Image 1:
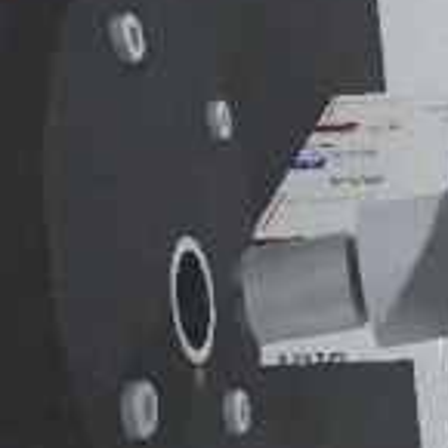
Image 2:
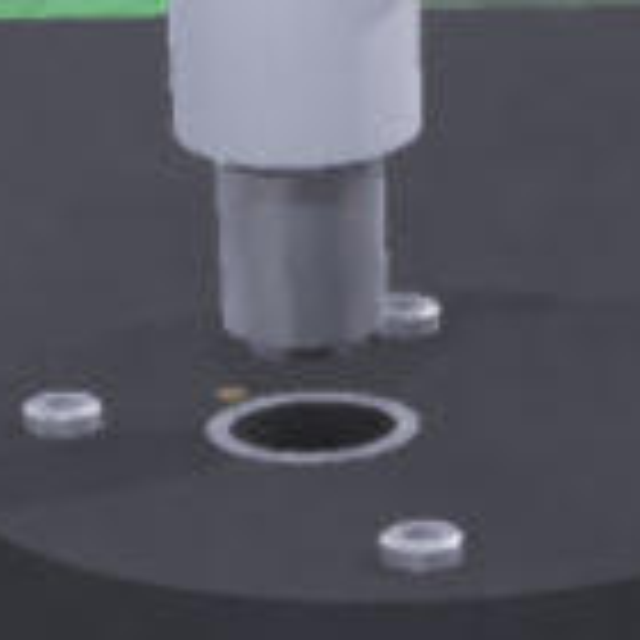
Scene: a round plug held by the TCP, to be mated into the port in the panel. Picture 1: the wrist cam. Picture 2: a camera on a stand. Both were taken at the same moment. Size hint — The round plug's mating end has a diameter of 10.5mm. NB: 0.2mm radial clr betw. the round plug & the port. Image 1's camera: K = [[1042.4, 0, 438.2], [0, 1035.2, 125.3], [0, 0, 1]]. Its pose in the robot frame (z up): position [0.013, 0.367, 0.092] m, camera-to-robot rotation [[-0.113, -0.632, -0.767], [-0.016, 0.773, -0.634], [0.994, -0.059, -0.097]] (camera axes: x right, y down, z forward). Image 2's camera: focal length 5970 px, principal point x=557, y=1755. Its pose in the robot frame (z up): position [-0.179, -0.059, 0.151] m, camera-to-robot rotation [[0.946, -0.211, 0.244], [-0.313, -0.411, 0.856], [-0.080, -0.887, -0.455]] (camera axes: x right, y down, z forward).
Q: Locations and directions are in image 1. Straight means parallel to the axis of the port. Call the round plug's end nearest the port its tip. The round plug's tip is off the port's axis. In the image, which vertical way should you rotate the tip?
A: Up

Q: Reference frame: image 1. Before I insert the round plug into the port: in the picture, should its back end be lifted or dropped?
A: Dropped

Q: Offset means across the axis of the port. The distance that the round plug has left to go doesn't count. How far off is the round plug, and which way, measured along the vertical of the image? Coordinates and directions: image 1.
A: 0.6 mm toward the bottom

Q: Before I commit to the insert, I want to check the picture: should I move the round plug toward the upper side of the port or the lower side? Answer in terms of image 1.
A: Move it toward the upper side in the picture.

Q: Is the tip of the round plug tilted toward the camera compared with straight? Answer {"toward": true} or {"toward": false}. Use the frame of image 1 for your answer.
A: {"toward": true}

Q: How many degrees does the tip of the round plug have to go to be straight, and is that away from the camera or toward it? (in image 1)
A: 2°, away from the camera
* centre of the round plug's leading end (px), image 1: x=242, y=298
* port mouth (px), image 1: x=193, y=299
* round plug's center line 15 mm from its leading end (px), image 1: x=379, y=275
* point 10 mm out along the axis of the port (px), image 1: x=284, y=287
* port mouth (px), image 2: x=313, y=427
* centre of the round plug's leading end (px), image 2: x=306, y=341
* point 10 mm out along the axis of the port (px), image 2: x=306, y=274
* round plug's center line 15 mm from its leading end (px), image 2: x=297, y=110
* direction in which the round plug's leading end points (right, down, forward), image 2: [0.01, 0.83, 0.55]
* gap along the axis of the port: 5.4 mm
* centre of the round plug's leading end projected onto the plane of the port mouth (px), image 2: x=309, y=423
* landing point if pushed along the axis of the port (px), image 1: x=192, y=305
